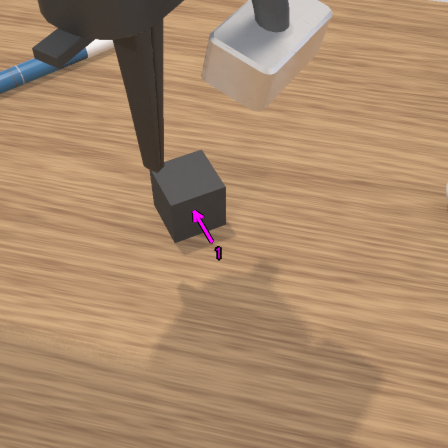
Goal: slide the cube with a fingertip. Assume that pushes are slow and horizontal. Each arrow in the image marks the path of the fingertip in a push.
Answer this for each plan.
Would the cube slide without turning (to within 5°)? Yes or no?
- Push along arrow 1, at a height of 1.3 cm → Yes
